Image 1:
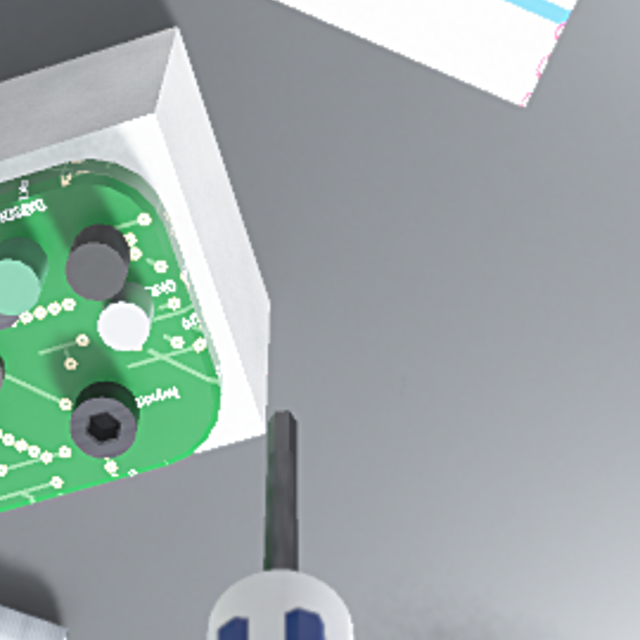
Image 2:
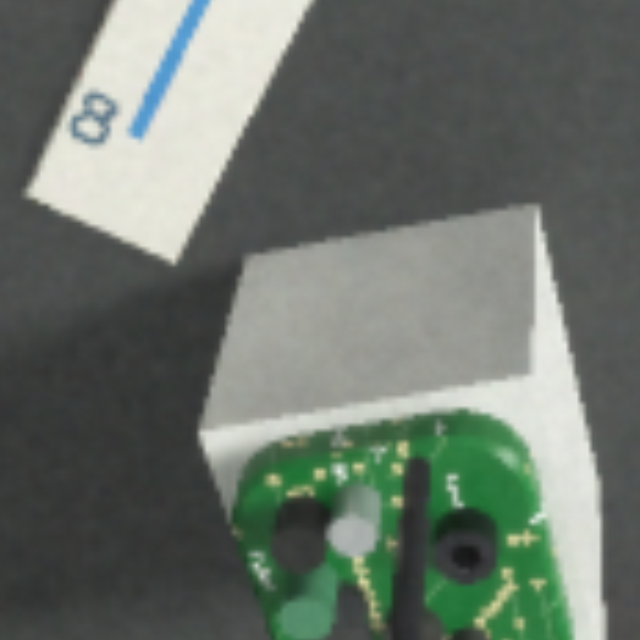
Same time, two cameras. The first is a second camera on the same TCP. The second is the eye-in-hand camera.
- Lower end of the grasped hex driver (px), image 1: (282, 421)
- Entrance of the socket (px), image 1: (103, 428)
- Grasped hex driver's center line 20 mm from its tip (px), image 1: (281, 508)
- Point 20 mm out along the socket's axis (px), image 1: (85, 507)
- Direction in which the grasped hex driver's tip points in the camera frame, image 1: [0.01, -0.47, 0.88]
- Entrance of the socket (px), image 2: (464, 558)
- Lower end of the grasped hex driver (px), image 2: (418, 465)
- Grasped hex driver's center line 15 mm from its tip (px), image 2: (411, 550)
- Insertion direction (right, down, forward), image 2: [0.03, -0.58, 0.81]
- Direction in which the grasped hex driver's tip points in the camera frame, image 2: [0.02, -0.58, 0.81]
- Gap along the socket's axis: 11.9 mm
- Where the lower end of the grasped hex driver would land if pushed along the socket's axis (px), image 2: (424, 404)
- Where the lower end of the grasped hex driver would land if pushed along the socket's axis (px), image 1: (283, 378)

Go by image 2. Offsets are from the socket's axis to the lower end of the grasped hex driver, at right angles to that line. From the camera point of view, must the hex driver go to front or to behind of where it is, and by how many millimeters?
To behind, 20.5 mm

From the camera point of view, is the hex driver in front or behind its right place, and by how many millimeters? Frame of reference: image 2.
In front, 20.5 mm

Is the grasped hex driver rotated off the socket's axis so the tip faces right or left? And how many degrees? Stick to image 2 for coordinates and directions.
0.7 deg left

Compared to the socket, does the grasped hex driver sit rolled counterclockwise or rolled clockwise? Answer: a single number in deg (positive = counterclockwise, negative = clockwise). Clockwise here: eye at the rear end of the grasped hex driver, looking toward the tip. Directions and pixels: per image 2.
-15.1

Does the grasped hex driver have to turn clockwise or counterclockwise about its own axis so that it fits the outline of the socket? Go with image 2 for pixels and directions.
Counterclockwise
